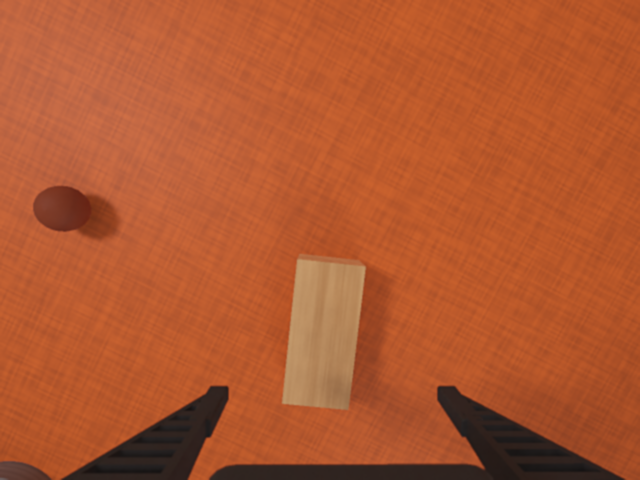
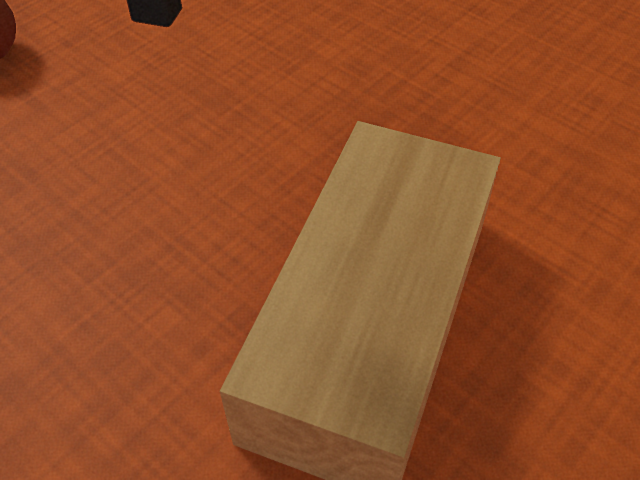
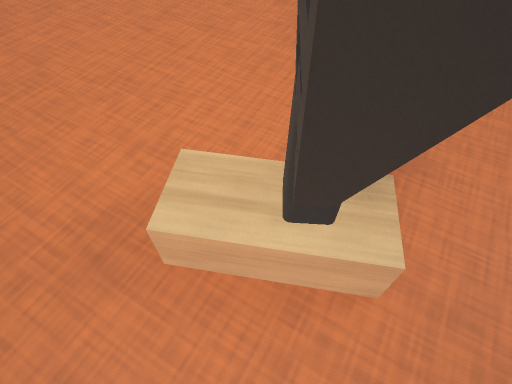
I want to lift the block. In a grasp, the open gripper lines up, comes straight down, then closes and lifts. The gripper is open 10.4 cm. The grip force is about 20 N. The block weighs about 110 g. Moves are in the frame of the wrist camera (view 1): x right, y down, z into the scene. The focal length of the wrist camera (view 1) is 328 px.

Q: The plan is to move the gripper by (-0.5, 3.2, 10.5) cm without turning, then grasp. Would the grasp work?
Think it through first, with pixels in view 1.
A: Open fingertips: (258, 372) and (385, 372)
Their height above the table: 0.7 cm
Way in: clear.
The fingers overlap it by 2.8 cm from their tips.
Width at the pads: 4.9 cm
Once gripped, the pads press on it head-on.
Weight: about 110 g
Center of mass: (322, 327), 4.1 cm horizontally from the middle of where it's gripped
The pads can hold that.
Answer: Yes

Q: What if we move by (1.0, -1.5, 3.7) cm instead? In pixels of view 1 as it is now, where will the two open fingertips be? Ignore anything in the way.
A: (261, 339) and (431, 340)

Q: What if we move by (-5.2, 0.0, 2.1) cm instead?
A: (146, 375) and (331, 375)

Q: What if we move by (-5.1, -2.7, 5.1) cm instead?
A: (172, 315) and (331, 315)

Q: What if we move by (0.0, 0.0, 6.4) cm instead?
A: (254, 350) and (404, 350)

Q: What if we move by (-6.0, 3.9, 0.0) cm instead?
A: (108, 470) and (317, 469)

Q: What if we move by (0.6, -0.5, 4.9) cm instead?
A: (259, 349) and (419, 349)

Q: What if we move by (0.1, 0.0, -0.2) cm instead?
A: (230, 394) and (440, 394)

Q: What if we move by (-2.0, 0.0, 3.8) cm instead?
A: (212, 364) and (381, 364)
